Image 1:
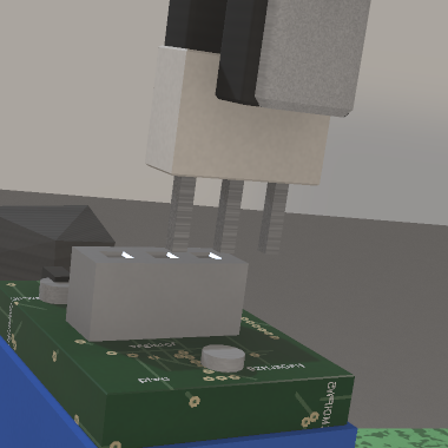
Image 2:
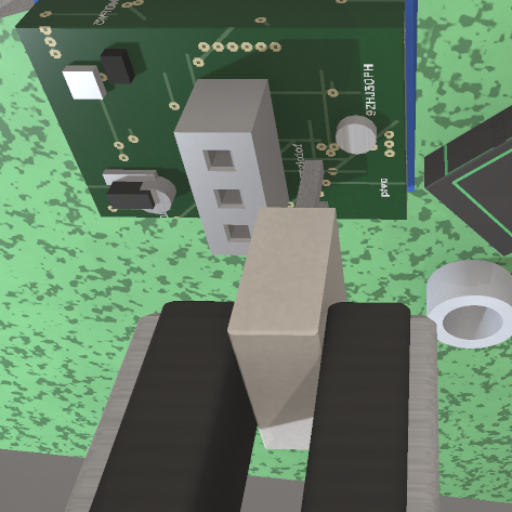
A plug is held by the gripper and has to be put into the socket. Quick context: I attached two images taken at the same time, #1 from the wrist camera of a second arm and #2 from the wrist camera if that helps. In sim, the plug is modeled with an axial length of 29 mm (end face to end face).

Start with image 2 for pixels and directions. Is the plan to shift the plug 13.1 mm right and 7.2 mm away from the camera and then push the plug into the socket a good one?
Not yet. That move goes the wrong way. Move the plug 13.1 mm left and 7.2 mm away from the camera. Then slide it straight in.
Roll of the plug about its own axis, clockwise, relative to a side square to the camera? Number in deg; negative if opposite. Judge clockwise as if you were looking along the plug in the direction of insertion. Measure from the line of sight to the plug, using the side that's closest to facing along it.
-12
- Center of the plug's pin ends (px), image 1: (223, 251)
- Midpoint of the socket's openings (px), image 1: (161, 255)
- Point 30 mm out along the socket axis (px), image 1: (182, 68)
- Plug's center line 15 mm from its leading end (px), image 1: (237, 152)
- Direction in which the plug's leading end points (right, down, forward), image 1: [-0.14, 0.96, 0.23]
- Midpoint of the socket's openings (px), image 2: (229, 199)
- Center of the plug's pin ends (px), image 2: (320, 207)
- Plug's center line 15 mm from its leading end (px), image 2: (305, 294)
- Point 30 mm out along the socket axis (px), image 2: (171, 386)
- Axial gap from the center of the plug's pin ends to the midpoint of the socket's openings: 4.3 mm
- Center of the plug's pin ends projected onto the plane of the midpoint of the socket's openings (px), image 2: (323, 185)
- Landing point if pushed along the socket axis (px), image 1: (219, 278)
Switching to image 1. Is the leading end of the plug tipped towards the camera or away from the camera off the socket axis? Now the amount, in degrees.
0°
